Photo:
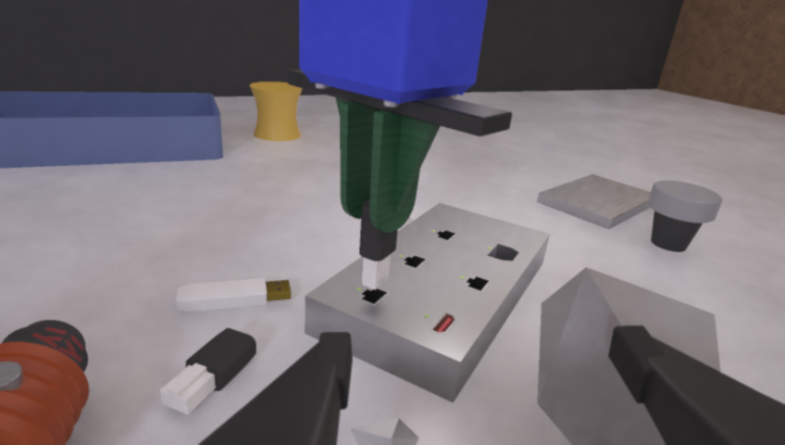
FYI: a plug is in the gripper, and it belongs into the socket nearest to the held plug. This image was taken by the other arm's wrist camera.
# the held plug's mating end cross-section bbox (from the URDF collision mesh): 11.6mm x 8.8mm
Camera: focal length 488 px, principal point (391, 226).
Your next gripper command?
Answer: It's lined up and straight, so slide it straight in.

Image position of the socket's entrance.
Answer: (374, 295)

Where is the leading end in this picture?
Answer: (375, 281)

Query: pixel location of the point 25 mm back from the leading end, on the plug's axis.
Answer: (379, 231)

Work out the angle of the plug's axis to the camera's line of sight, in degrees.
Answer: 58.4 degrees

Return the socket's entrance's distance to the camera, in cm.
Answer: 22.2 cm

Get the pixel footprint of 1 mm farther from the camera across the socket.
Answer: 1.2

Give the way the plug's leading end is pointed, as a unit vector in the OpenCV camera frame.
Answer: [-0.08, 0.90, 0.42]

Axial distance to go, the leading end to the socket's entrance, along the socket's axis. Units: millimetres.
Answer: 7.3 mm

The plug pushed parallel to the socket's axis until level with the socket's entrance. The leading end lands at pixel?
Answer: (374, 295)

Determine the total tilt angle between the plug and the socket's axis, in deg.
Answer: 0.2 degrees
